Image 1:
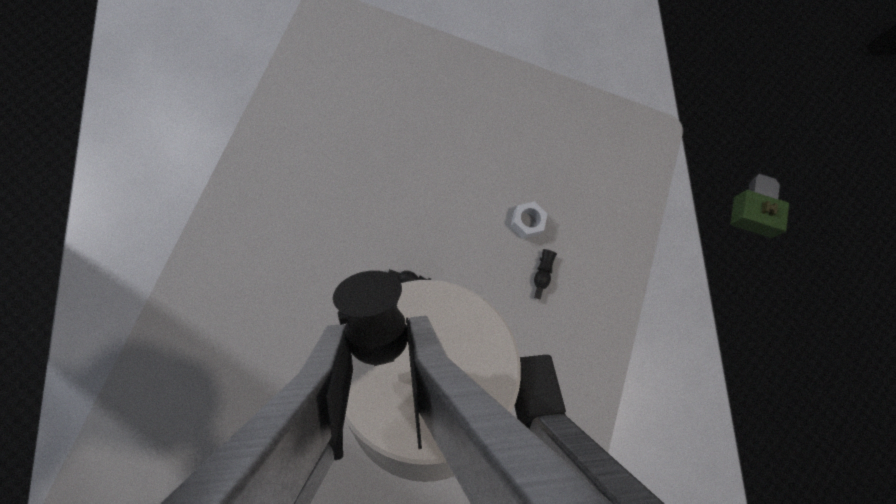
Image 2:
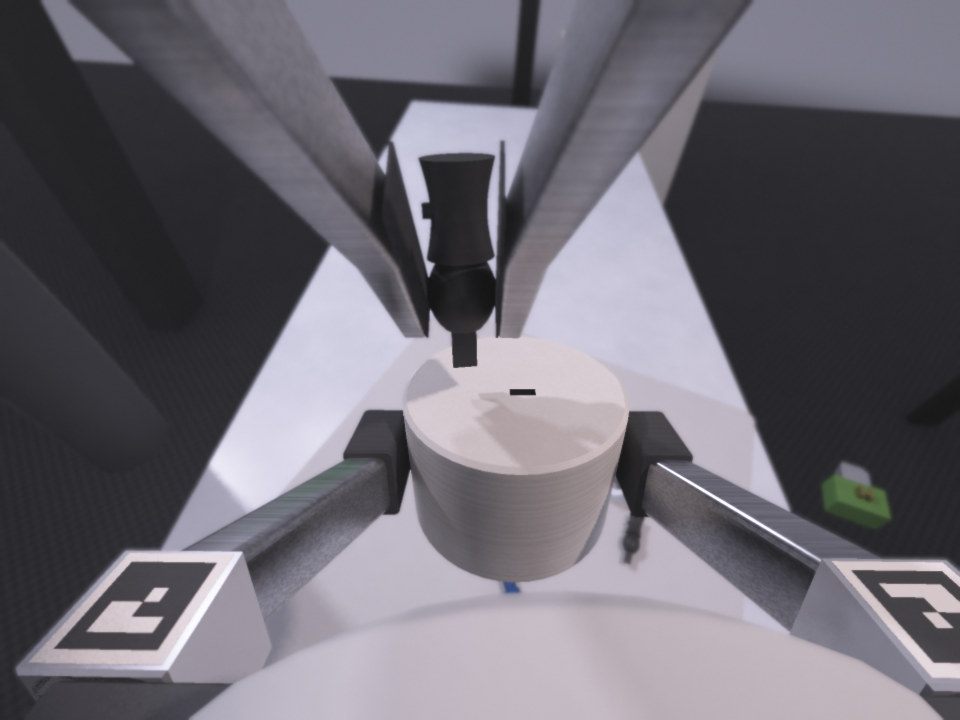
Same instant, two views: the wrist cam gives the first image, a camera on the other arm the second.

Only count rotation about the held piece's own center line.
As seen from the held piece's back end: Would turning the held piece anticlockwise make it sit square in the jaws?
No
